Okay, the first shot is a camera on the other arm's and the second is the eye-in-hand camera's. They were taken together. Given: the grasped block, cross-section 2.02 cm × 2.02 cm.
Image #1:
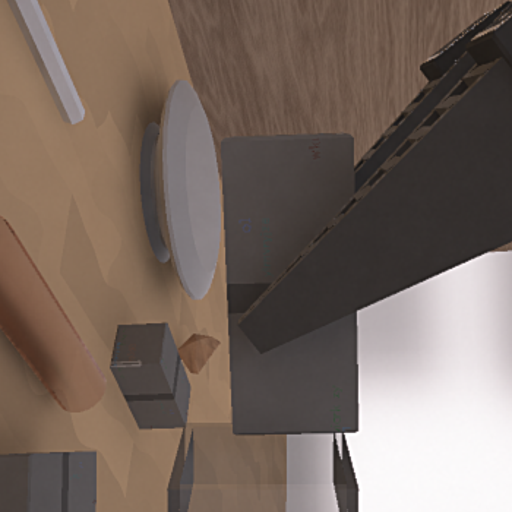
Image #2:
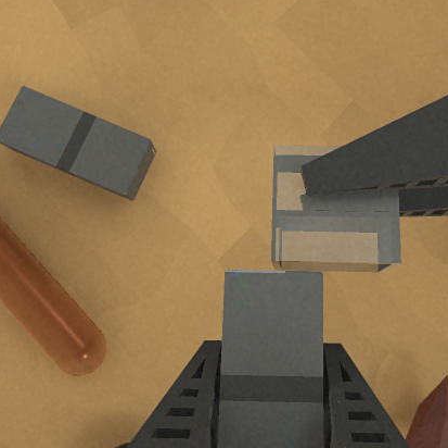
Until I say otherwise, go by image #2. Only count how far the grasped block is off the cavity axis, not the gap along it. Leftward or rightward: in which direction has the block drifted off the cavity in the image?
Leftward
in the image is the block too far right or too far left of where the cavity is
too far left
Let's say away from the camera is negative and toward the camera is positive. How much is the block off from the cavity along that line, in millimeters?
+5.7 mm
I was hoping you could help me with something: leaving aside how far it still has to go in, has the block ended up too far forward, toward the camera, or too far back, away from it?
forward
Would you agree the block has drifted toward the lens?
Yes
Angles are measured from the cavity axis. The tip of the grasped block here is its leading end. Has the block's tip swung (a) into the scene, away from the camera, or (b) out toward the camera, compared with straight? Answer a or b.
b
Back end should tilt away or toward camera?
toward
